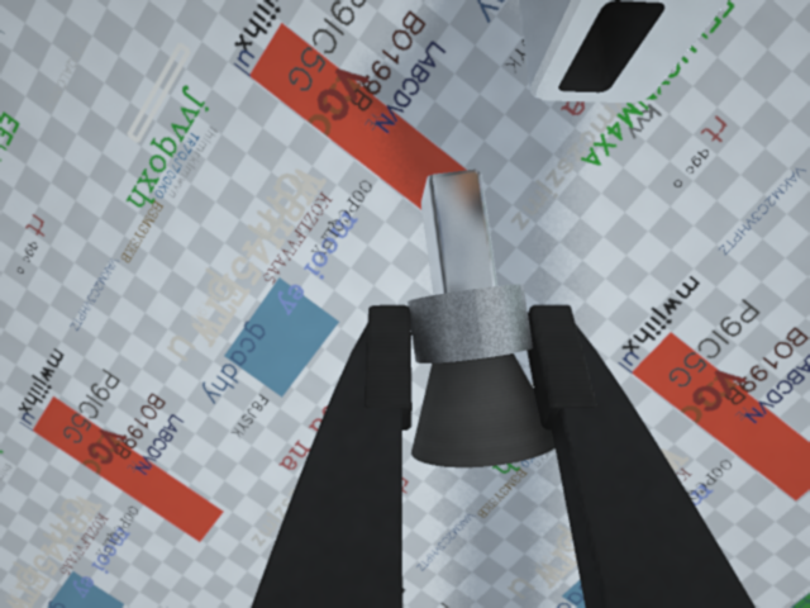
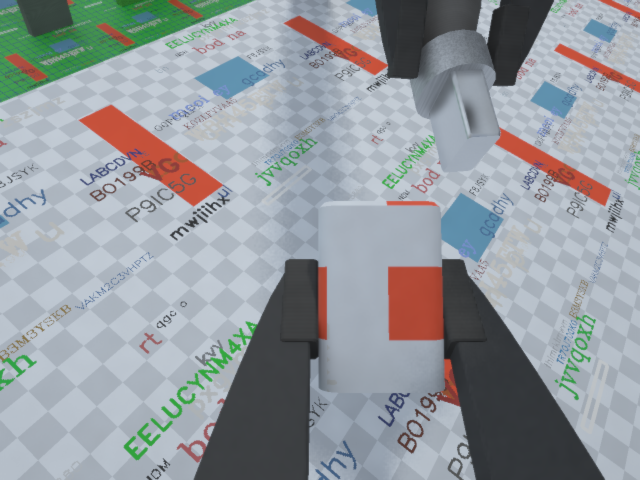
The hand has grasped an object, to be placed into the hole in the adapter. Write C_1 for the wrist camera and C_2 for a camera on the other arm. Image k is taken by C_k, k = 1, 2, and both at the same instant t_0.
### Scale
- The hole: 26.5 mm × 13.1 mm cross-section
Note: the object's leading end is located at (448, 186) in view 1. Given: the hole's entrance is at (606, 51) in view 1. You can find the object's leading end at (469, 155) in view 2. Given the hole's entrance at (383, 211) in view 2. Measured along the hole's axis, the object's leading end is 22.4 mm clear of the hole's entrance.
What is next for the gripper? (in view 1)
Tilt the object's tail end 15° nearer to the camera, pivoting on its tip. Roll it 5° clockwise, as seen from its tail end. Shift the object 37.6 mm to the right and 5.7 mm nearer to the camera. Then push it straight in.
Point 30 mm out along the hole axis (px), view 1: (628, 175)
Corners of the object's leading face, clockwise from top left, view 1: (428, 175), (480, 168), (464, 196), (421, 202)
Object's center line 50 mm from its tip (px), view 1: (478, 402)
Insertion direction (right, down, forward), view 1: [-0.04, -0.96, 0.28]
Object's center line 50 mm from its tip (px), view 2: (440, 39)
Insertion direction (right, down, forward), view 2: [0.00, 1.00, -0.08]
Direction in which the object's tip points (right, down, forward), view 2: [0.12, 0.94, -0.31]
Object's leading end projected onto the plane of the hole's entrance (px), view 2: (471, 220)
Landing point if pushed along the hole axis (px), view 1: (442, 104)
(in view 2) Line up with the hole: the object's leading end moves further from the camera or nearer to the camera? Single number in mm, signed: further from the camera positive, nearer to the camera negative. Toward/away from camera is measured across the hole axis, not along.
-26.9
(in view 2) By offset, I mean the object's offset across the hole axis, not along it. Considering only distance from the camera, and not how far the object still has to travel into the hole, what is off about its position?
It is too far from the camera
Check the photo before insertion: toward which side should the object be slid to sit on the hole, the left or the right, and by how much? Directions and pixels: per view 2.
The left, 26.9 mm
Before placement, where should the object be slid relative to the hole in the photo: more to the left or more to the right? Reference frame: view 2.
It should be slid more to the left.
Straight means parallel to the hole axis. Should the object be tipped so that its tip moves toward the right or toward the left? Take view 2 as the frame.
Its tip should move toward the left.
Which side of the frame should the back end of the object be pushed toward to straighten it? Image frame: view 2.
Right
